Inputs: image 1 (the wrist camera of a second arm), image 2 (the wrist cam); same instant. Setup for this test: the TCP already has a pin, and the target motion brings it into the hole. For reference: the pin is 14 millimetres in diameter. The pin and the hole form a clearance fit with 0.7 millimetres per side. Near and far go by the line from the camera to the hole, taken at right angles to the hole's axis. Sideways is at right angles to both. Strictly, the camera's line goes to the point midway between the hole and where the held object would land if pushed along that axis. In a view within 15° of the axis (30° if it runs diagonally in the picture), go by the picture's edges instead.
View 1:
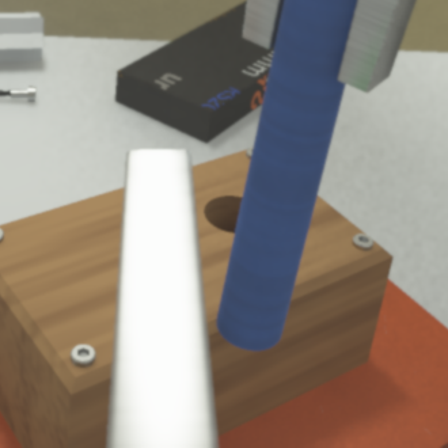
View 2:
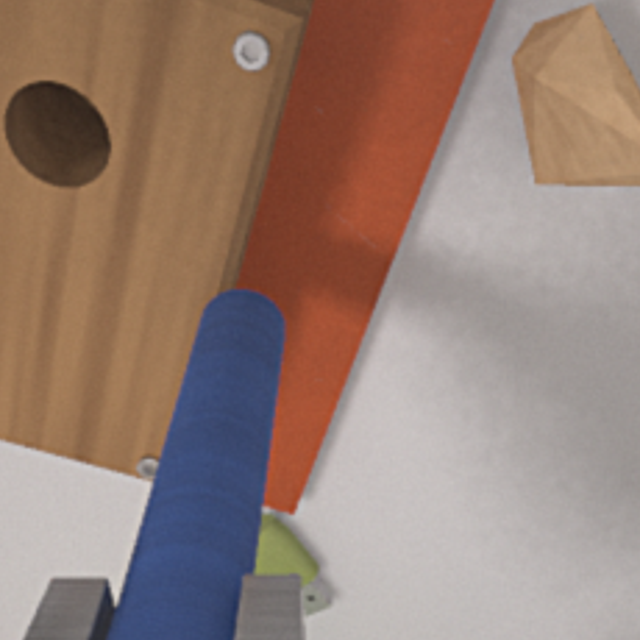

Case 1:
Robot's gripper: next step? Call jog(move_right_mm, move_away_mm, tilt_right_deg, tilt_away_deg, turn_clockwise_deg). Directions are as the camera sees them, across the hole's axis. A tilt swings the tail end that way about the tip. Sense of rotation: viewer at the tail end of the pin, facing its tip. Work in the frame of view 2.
jog(-37.0, -12.6, -1, 2, 0)
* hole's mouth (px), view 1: (234, 214)
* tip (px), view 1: (249, 325)
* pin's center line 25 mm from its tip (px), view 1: (271, 231)
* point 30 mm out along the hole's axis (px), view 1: (250, 109)
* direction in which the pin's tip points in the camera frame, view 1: [-0.15, 0.88, 0.45]
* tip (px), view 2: (243, 328)
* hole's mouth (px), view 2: (57, 136)
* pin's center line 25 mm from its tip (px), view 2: (225, 412)
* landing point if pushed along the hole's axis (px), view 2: (243, 326)
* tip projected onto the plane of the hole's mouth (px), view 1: (248, 327)
